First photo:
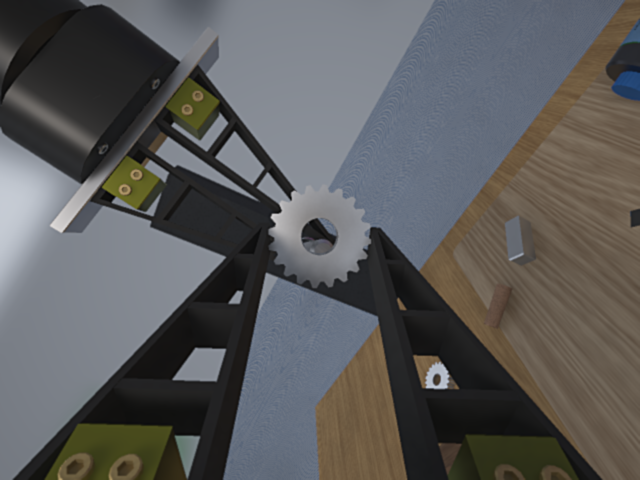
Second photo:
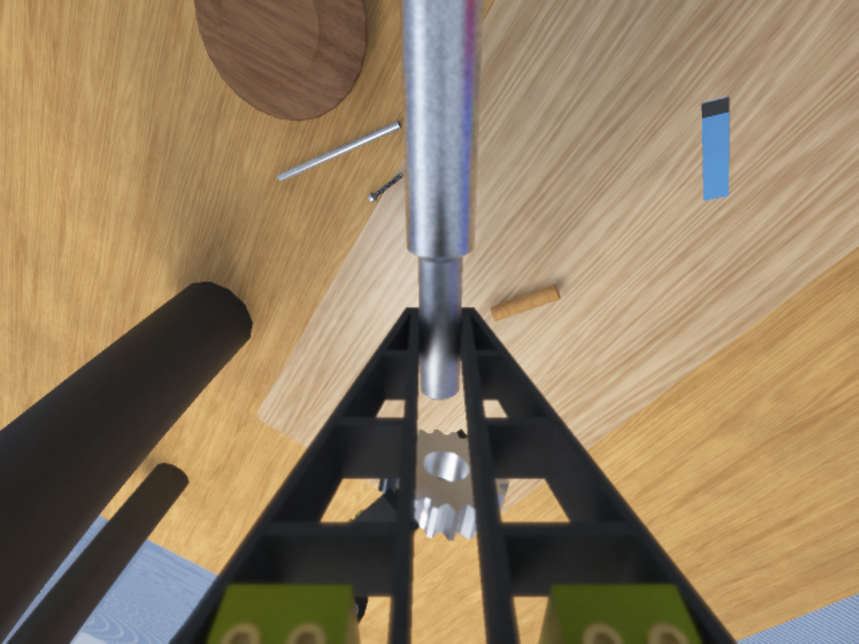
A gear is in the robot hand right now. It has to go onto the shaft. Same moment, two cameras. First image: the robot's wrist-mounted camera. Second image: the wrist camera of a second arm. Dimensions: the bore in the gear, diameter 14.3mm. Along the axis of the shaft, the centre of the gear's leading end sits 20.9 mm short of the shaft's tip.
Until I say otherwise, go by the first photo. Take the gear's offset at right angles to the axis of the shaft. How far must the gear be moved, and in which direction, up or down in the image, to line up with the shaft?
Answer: 6.4 mm down
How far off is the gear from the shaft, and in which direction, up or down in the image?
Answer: 6.4 mm up
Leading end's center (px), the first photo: (319, 235)
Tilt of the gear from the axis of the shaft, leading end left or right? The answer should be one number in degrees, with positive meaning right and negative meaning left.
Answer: +10
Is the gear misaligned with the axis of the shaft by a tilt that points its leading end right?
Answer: Yes
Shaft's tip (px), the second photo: (439, 392)
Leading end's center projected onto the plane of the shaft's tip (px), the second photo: (446, 409)
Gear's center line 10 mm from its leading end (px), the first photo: (319, 236)
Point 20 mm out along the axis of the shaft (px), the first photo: (333, 251)
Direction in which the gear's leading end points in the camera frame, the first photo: [-0.02, -0.05, 1.00]
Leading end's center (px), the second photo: (446, 465)
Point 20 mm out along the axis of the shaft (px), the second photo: (439, 444)
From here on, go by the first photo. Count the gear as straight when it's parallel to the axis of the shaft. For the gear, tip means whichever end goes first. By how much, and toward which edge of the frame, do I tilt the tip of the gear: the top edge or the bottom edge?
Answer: 5° toward the bottom edge
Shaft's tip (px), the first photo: (323, 251)
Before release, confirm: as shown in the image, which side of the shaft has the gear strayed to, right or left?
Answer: Left
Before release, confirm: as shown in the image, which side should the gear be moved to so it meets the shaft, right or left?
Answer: Right
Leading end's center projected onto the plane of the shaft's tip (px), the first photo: (310, 238)
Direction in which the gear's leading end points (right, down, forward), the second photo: [0.17, -0.93, -0.34]
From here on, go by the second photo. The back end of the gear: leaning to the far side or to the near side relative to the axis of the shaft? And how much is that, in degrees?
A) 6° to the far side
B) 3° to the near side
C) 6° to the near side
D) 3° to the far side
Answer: C
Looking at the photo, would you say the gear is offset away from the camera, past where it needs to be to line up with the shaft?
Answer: No
